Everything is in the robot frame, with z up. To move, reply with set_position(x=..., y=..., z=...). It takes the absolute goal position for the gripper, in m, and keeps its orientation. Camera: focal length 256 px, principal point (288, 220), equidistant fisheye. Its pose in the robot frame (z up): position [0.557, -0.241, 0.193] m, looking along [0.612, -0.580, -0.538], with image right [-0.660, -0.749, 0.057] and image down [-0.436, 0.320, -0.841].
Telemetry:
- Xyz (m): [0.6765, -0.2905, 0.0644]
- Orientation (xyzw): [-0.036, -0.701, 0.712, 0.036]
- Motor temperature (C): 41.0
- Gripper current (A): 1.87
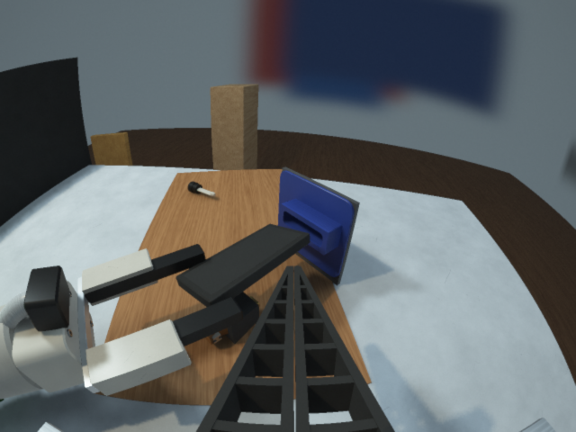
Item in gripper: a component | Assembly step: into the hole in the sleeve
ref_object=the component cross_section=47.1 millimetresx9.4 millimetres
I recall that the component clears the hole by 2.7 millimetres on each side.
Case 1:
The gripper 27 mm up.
set_position(x=0.6765, y=-0.2905, z=0.0914)
